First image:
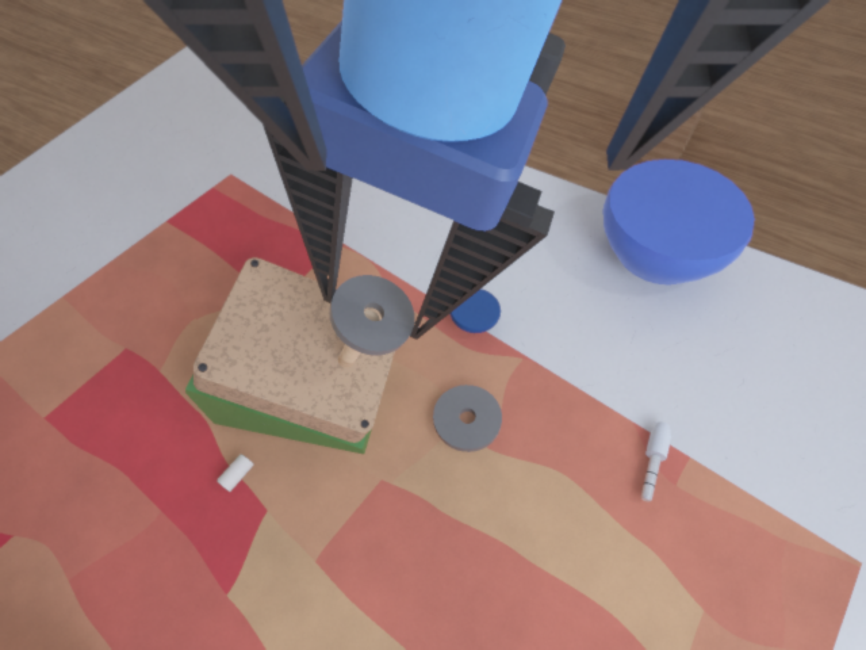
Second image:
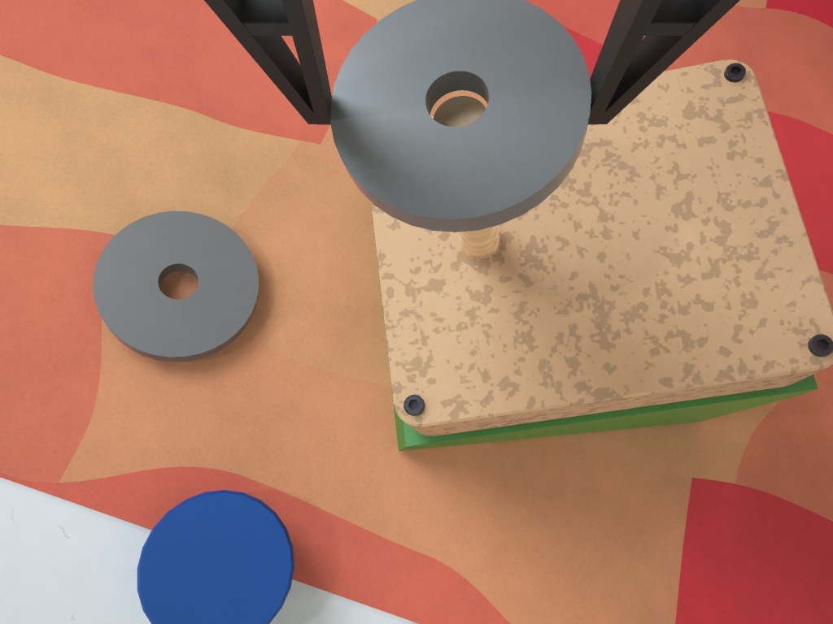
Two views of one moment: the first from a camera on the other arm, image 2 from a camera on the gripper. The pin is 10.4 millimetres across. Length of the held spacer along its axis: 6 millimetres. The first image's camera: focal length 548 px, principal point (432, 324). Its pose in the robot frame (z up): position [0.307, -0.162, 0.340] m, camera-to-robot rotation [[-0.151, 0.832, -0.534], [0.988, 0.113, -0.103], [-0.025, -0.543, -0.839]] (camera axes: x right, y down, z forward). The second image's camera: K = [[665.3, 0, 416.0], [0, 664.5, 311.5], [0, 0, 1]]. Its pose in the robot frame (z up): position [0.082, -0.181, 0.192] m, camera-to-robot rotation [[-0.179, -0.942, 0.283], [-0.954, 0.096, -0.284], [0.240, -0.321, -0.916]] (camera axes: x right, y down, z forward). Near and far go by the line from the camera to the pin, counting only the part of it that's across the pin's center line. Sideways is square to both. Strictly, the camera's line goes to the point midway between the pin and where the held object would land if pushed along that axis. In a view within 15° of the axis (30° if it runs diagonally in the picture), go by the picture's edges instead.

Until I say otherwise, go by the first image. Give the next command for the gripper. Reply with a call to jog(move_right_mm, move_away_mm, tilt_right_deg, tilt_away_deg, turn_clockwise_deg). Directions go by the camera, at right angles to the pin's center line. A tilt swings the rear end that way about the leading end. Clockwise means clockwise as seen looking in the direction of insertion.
jog(0.0, -0.3, 0, 0, 0)
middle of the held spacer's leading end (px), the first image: (371, 316)
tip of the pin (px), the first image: (370, 318)
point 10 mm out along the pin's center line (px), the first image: (375, 310)
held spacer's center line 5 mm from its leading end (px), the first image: (373, 312)
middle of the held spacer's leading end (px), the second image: (459, 116)
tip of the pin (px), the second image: (460, 120)
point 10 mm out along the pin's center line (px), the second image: (455, 88)
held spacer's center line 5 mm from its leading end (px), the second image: (457, 101)
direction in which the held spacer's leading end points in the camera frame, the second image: [0.15, 0.27, 0.95]
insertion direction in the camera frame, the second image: [0.15, 0.28, 0.95]
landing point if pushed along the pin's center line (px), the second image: (460, 121)
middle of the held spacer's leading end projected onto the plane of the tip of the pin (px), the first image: (370, 318)
